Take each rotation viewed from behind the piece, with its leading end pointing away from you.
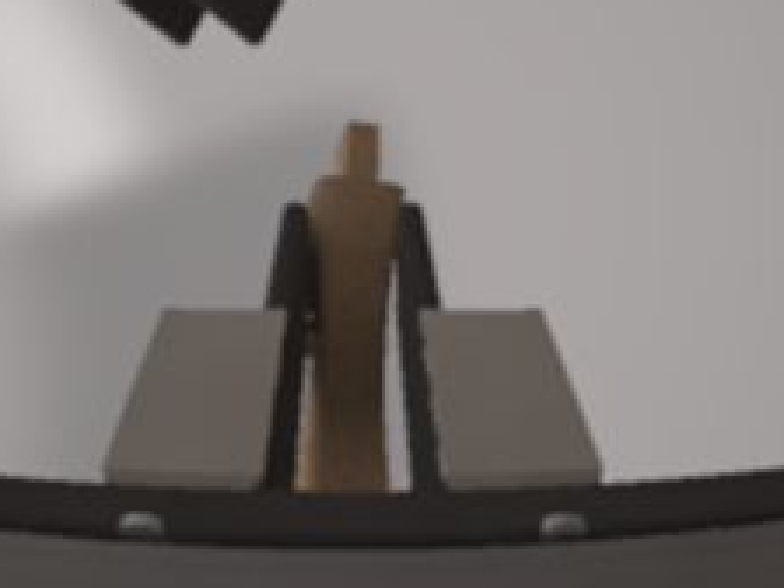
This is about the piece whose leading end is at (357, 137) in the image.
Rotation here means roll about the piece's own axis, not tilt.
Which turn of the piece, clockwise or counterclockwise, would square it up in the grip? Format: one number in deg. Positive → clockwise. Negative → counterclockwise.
-12.3

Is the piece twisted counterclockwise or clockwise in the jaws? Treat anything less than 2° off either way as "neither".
Clockwise
